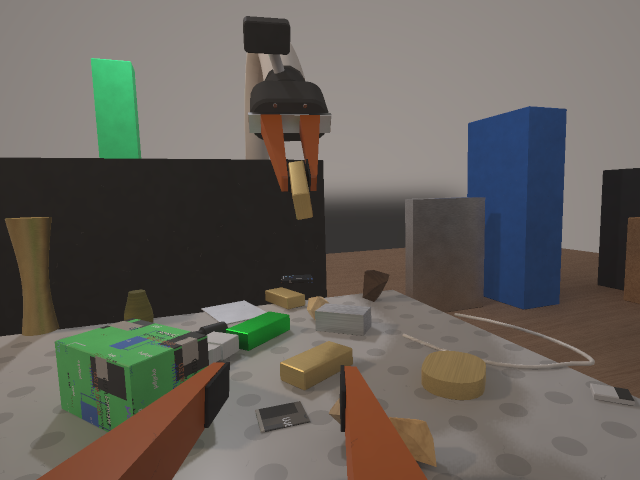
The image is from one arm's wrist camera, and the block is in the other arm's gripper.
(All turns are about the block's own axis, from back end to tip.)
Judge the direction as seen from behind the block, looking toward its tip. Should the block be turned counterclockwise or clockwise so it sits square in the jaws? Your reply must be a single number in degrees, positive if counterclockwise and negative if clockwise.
10
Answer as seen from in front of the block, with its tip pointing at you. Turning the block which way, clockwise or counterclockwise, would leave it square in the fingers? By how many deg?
10 degrees clockwise
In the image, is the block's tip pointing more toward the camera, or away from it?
toward
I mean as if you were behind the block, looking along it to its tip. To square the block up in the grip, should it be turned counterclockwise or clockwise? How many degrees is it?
10 degrees counterclockwise
